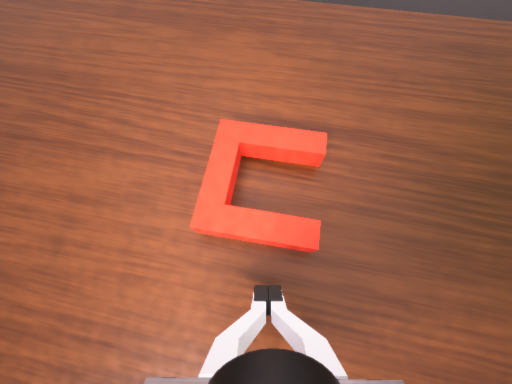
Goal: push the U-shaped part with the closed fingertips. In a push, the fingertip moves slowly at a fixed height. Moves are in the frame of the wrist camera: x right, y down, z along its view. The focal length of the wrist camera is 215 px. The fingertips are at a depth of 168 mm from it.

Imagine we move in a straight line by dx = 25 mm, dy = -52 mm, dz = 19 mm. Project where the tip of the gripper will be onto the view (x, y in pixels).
(295, 222)

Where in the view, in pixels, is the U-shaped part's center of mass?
(253, 180)

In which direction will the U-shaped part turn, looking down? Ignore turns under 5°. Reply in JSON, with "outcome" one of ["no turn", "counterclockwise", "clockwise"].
{"outcome": "counterclockwise"}

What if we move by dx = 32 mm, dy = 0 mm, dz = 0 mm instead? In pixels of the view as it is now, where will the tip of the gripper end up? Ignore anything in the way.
(308, 292)
